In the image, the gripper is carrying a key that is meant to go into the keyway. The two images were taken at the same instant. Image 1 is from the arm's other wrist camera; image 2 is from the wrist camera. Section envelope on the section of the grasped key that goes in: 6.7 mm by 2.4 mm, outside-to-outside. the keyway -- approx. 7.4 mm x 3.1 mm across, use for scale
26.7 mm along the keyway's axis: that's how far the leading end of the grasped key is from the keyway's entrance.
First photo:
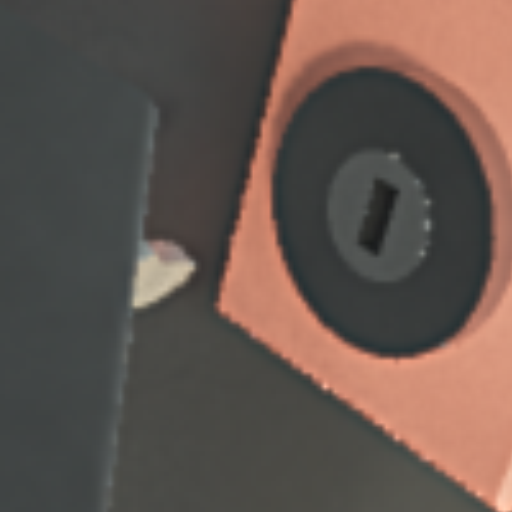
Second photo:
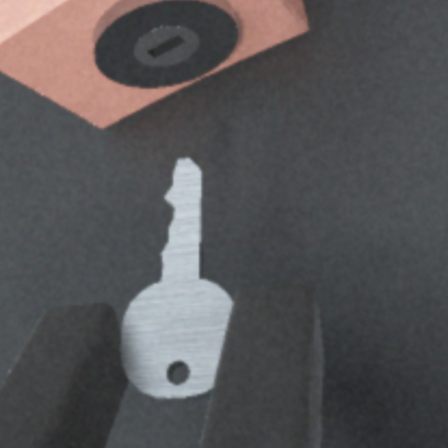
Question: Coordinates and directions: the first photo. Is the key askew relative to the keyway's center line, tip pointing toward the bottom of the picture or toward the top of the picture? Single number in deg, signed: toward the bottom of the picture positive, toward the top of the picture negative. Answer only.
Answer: 4

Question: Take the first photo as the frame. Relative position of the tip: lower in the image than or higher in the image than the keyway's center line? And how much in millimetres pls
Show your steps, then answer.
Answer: Tip at [179, 263], keyway at [377, 216]
Gap along the axis ≈ 26.7 mm
Pushed straight in, it lands at [379, 218]
Its miss has a component of 1.5 px toward the bottom of the picture
Scale that way ≈ 10.45 px/mm
Offset = 1.5 / 10.45 = 0.1 mm
Answer: Lower, 0.1 mm

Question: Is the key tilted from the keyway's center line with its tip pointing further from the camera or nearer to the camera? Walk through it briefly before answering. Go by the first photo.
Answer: If it were straight, the key would be seen about 48° from end-on
It's seen about 37° from end-on
Its tail end leans 48 - 37 = 11° nearer to the camera, so its tip points further from the camera
Answer: Further

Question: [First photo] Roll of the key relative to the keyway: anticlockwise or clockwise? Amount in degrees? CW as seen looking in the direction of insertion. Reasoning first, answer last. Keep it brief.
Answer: Across its tip, its midline runs from [171, 253] to [188, 274]
Matched to the keyway, that would run from [169, 257] to [190, 270]
So it's rolled about 17° clockwise
Answer: Clockwise, 17°
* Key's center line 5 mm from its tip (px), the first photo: [143, 268]
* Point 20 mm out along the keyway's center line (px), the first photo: [232, 249]
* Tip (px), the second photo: [185, 162]
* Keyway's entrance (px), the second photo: [166, 46]
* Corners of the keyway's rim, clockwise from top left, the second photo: [146, 51], [178, 34], [186, 42], [154, 58]
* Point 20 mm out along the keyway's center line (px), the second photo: [180, 131]
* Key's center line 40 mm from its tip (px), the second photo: [180, 381]
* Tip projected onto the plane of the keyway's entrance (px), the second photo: [165, 46]
